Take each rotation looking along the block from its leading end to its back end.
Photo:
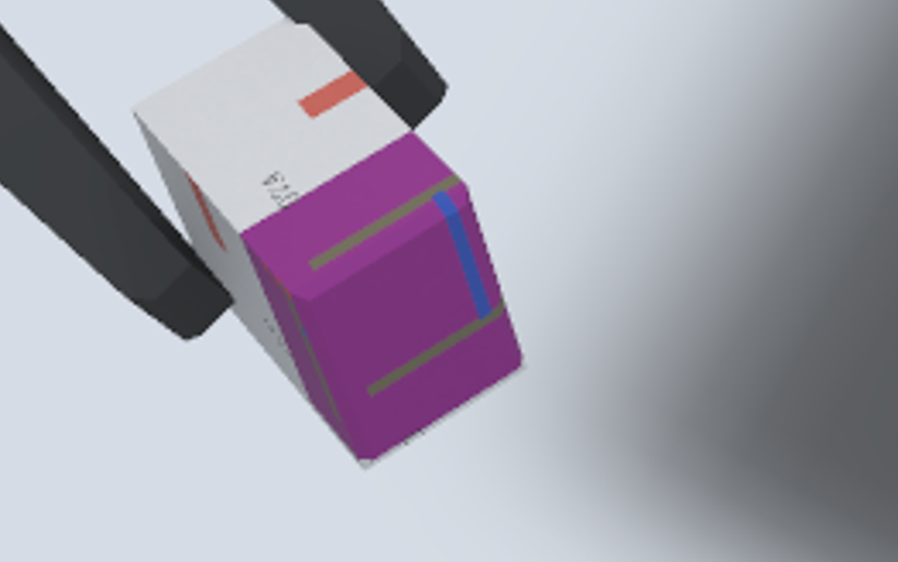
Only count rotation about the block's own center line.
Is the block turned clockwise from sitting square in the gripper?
yes
